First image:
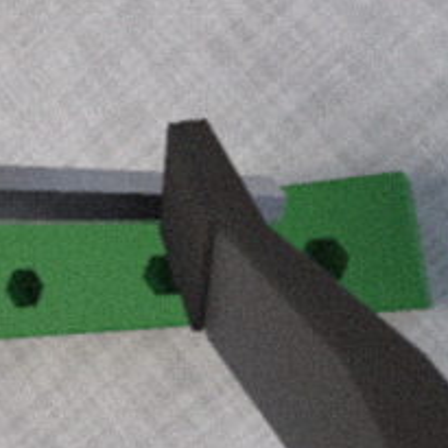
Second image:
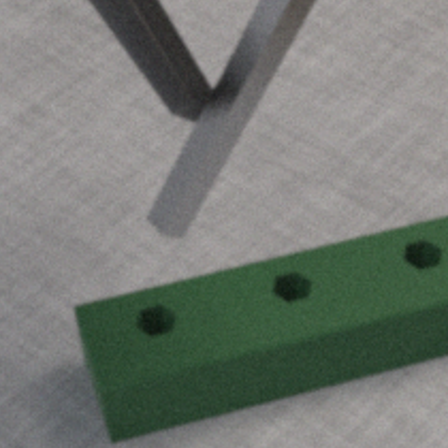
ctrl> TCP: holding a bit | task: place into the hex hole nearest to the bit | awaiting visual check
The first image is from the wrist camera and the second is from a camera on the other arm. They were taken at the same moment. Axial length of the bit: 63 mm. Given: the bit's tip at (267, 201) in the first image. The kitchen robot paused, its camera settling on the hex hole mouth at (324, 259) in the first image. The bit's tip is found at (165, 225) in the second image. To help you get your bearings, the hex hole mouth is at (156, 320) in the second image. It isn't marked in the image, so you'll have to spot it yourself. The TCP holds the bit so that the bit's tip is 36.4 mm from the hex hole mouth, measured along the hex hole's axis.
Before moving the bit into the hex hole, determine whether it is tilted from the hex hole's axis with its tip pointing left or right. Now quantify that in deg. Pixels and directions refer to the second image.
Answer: 29° left
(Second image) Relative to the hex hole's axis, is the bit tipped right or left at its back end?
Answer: Right
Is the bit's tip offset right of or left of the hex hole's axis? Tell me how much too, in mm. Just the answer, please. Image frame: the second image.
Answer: 4.3 mm right
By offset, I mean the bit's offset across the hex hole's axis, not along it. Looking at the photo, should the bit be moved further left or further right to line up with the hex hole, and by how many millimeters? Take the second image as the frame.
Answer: Further left, 4.3 mm
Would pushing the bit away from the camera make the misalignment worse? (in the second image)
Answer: No
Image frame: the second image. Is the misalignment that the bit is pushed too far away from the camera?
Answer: No
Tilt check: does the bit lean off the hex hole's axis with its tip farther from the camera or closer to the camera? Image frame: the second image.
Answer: Closer
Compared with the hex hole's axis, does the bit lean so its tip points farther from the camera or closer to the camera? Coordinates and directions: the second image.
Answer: Closer
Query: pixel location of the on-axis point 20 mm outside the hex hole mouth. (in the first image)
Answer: (307, 255)
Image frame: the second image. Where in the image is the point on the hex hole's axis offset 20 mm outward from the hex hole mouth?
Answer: (148, 256)
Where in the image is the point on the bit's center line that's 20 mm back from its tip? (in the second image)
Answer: (210, 143)
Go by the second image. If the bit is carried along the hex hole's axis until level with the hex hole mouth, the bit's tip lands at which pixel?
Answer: (177, 346)
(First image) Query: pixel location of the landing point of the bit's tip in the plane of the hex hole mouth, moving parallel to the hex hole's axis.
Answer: (303, 216)
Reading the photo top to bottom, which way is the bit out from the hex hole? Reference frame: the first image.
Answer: Toward the top
